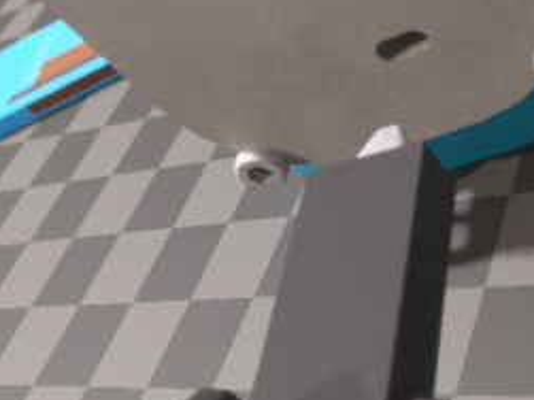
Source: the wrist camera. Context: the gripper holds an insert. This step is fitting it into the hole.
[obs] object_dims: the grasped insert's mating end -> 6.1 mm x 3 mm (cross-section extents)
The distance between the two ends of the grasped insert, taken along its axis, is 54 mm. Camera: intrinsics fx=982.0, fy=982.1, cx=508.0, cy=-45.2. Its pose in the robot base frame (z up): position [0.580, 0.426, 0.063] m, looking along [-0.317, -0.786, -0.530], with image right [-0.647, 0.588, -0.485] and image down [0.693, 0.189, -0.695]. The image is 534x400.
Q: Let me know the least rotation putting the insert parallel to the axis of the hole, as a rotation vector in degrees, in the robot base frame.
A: [0, 0, 0]

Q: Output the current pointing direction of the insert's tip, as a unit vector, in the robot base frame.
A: [-0.71, -0.70, 0.00]

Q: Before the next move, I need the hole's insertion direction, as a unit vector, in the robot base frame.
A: [-0.71, -0.70, 0.00]

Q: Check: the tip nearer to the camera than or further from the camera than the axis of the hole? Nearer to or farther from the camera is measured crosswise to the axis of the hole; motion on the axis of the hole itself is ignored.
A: further

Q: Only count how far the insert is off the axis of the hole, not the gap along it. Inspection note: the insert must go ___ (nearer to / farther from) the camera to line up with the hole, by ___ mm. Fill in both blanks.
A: Nearer to, 0.6 mm

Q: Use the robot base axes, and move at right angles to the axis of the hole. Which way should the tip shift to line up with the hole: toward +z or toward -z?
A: +z

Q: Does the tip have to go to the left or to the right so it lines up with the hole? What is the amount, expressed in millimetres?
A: left, 0.4 mm

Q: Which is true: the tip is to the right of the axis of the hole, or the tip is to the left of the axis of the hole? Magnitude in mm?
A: right, 0.4 mm
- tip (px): [391, 131]
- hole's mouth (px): [402, 46]
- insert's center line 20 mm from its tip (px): [357, 318]
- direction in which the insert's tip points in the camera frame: [0.05, -0.63, 0.78]
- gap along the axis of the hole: 11.2 mm
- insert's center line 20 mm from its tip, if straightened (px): [357, 318]
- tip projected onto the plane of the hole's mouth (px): [405, 51]
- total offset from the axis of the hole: 0.7 mm
